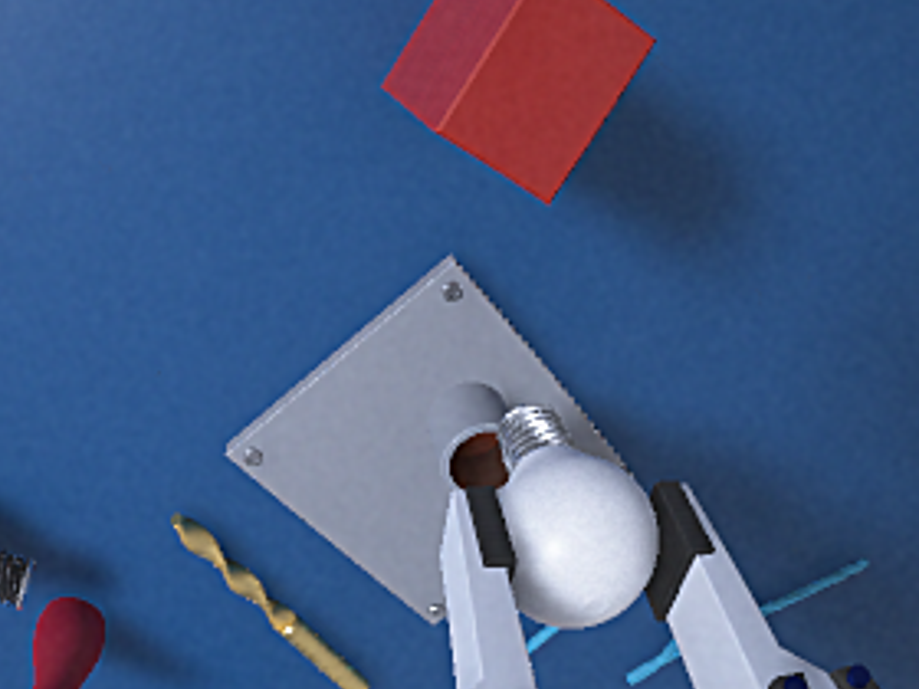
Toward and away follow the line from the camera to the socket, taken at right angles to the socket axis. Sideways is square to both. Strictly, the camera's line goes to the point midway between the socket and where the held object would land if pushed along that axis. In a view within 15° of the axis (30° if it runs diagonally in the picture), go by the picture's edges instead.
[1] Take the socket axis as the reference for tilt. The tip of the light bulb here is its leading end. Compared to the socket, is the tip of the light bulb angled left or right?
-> Right.

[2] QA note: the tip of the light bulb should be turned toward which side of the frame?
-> Left

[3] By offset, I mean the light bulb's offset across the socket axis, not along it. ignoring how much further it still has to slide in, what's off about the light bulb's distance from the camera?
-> it's too close

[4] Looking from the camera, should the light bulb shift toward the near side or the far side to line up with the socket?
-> Far side

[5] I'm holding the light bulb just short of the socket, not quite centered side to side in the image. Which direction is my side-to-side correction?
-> Leftward.

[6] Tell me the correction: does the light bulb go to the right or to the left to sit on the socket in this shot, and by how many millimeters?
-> To the left, 13.4 millimeters

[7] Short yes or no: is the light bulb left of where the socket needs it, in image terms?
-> No

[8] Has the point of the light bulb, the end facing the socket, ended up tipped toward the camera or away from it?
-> Toward the camera

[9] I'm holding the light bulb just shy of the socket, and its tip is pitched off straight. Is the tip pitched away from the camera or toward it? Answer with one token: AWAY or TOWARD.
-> TOWARD
